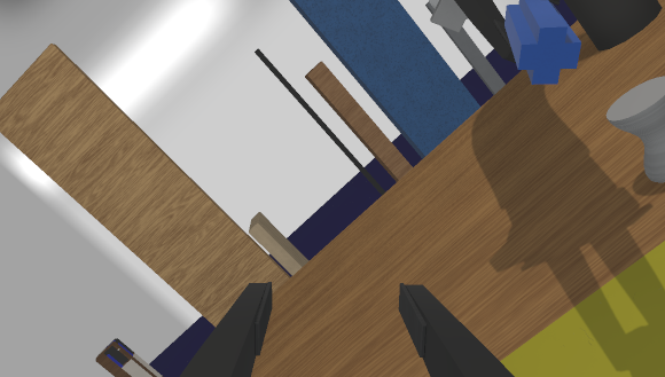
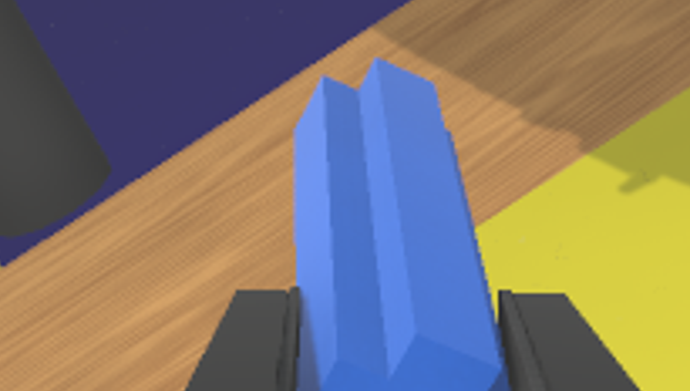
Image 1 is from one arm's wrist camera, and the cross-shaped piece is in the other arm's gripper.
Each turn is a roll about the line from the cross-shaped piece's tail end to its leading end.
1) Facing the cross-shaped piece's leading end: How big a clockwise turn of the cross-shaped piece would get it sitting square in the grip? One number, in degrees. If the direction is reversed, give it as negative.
25
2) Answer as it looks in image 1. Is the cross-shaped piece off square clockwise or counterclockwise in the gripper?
Counterclockwise
